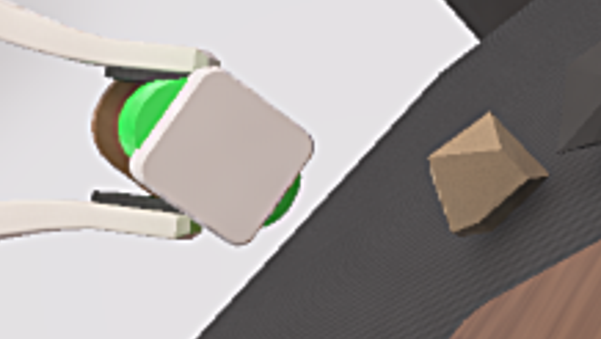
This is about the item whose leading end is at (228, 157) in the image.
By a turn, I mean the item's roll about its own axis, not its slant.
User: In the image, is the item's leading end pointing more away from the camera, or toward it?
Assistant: Toward

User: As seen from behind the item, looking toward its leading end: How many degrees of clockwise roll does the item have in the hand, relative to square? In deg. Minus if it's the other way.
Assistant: -28.9
